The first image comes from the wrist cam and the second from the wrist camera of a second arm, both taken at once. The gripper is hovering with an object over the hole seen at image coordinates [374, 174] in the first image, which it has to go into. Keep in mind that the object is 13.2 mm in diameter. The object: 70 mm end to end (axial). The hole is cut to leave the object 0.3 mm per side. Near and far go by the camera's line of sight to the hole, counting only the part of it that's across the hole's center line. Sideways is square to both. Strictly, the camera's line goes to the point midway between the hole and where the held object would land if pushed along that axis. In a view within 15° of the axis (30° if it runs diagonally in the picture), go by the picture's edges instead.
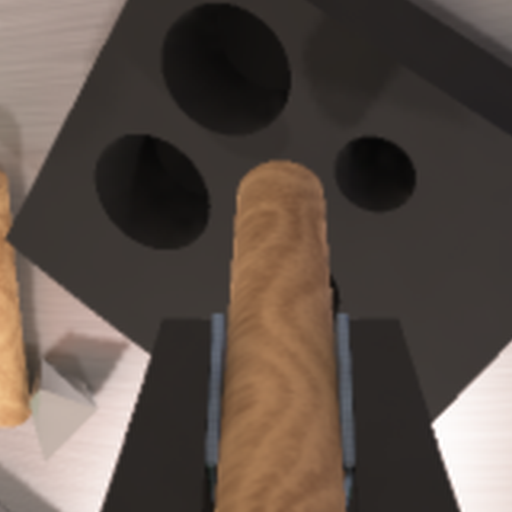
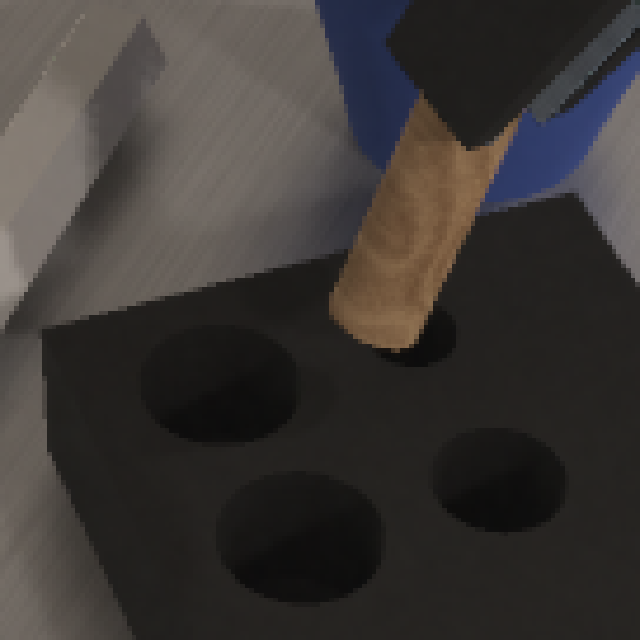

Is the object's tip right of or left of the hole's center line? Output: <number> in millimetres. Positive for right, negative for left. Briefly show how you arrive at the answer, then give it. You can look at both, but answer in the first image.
Tip at (280, 196), hole at (374, 174)
Gap along the axis ≈ 11.5 mm
Pushed straight in, it lands at (305, 167)
Its miss has a component of 59.8 px left
Scale that way ≈ 6.12 px/mm
Offset = 59.8 / 6.12 = 9.8 mm
So: -9.8
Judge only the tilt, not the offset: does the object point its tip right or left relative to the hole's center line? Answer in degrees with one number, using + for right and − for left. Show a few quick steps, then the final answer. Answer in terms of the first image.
Tip at (280, 196)
50 mm back along its center line: (280, 433)
If it were straight, that would be at (119, 378)
The difference has a component of 159.4 px right
At about 8.93 px/mm, that's 159.4 / 8.93 = 17.8 mm
Its back end leans asin(17.8 / 50) = 21° that way, so its tip points left
So: -21
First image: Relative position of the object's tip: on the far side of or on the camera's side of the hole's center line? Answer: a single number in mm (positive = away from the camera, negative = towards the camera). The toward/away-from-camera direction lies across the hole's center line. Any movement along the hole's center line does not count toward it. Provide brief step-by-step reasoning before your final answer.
The first image: tip at (280, 196), hole at (374, 174)
The second image: tip at (373, 320), hole at (411, 332)
Let g be the gap along the axis, d the offset away from the first image's camera, and s the offset to the right in the first image
s ≈ -9.8 mm
In the first image it looks 10.7 mm out along the axis: 0.5 g + 0.87 d + 0.05 s = 10.7
In the second image it looks 1.0 mm out along the axis: 0.71 g - 0.62 d + 0.33 s = 1.0
Solving: g = 11.4 mm, d = 6.3 mm
So: 6.3
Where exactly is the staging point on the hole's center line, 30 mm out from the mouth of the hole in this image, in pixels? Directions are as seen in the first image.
(313, 265)
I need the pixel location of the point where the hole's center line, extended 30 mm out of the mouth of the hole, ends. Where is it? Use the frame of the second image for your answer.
(434, 168)
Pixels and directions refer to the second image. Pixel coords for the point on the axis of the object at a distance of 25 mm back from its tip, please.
(444, 161)
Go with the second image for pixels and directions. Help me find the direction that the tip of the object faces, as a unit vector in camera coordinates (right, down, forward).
[-0.33, 0.66, 0.68]
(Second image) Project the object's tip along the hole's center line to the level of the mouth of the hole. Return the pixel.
(365, 378)
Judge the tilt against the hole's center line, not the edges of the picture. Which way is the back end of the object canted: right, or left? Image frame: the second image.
It's canted right.
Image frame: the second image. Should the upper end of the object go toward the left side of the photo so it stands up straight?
Yes
